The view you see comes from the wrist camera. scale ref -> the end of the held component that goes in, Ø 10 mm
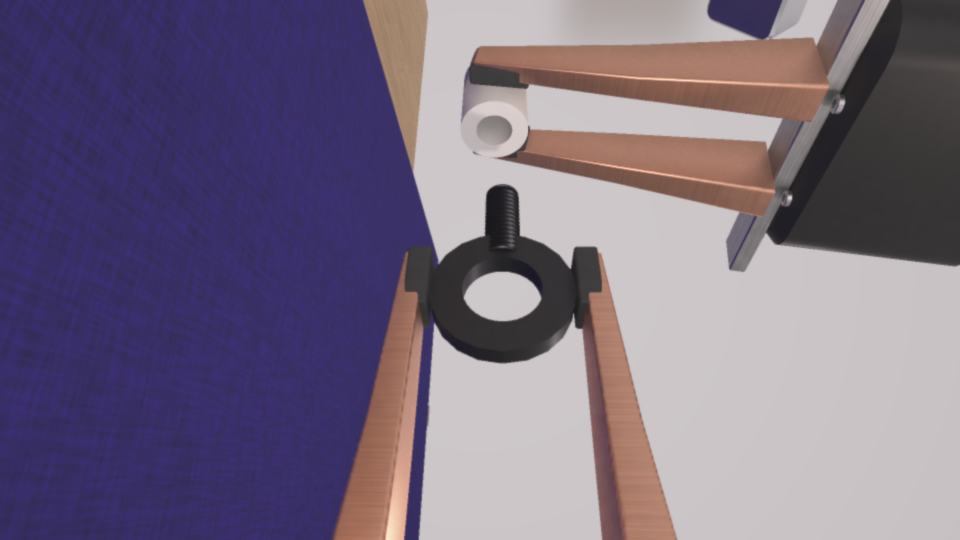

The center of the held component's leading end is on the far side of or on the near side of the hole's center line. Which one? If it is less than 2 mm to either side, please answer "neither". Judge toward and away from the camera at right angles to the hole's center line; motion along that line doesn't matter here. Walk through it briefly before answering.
Tip at (502, 195), hole at (494, 130)
Gap along the axis ≈ 20.8 mm
Pushed straight in, it lands at (502, 150)
Its miss has a component of 20.3 px to the far side
Scale that way ≈ 2.6 px/mm
Offset = 20.3 / 2.6 = 7.8 mm
Answer: far side
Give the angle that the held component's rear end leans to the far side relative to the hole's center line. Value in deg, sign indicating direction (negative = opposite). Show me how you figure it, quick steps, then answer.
If it were straight, the held component would be seen about 43° from end-on
It's seen about 43° from end-on
Its rear end leans 43 - 43 = 0°
Answer: 0
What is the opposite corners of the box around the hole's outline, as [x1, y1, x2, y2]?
[476, 115, 512, 145]
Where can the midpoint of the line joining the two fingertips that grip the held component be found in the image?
(502, 260)
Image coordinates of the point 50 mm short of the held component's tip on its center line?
(502, 339)
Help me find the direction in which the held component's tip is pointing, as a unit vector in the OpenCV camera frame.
[0.02, -0.77, 0.64]
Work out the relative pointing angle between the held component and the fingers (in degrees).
0°
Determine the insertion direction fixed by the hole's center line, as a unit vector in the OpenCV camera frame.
[0.02, -0.77, 0.64]
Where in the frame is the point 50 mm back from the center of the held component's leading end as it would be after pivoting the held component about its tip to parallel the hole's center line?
(502, 339)
